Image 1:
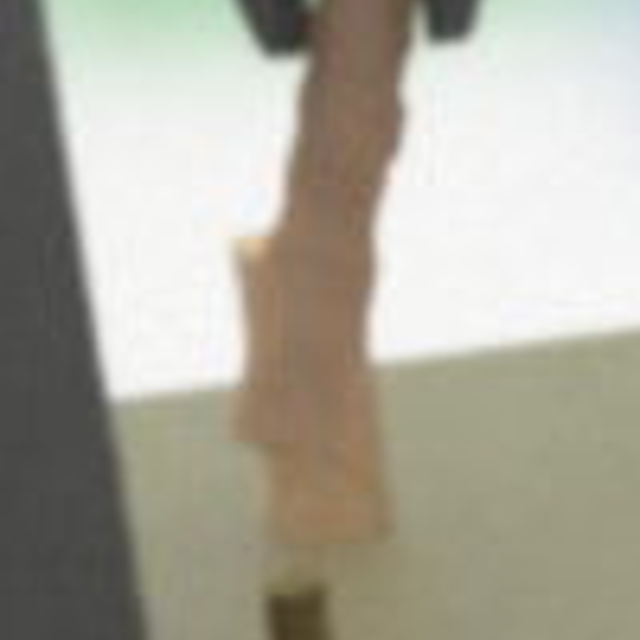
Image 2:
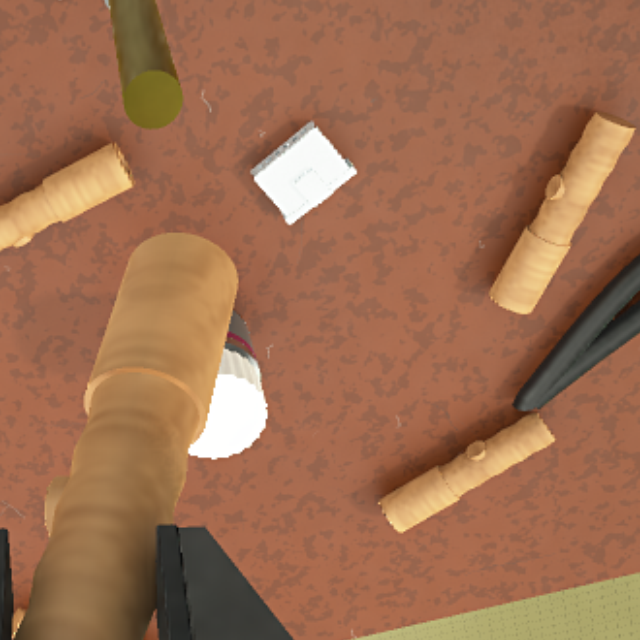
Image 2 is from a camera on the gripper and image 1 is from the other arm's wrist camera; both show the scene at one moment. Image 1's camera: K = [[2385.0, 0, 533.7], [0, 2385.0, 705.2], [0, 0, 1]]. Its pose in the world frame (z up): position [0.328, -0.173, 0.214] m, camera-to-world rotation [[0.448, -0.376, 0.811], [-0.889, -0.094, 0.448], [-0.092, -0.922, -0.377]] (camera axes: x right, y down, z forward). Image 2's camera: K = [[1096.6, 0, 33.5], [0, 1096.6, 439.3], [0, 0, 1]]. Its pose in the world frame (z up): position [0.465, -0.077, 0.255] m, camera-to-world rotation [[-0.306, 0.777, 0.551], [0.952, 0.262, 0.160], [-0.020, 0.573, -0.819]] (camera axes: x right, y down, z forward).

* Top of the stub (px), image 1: (293, 583)
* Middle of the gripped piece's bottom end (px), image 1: (287, 448)
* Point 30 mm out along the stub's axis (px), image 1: (247, 249)
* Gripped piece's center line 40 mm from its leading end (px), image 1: (365, 16)
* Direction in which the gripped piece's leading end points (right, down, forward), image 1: [-0.19, 0.97, 0.17]
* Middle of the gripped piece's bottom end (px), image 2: (182, 275)
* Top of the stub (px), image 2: (153, 100)
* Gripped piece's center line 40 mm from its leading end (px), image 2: (90, 605)
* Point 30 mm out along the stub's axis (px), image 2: (180, 225)
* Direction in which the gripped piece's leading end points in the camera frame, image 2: [0.26, -0.74, 0.62]
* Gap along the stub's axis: 8 mm
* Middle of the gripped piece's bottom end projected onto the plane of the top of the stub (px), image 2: (175, 241)
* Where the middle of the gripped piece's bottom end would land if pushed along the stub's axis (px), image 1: (298, 530)
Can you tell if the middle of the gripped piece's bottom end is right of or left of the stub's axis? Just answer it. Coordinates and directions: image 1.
Right
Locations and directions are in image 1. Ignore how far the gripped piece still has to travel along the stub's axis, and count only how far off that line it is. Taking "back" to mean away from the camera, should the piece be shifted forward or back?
forward
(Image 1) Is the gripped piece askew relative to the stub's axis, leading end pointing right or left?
Left
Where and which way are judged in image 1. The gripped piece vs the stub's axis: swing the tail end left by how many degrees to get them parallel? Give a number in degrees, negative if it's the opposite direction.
18
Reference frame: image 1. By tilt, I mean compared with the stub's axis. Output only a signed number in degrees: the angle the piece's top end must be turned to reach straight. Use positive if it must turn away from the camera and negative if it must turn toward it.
-10
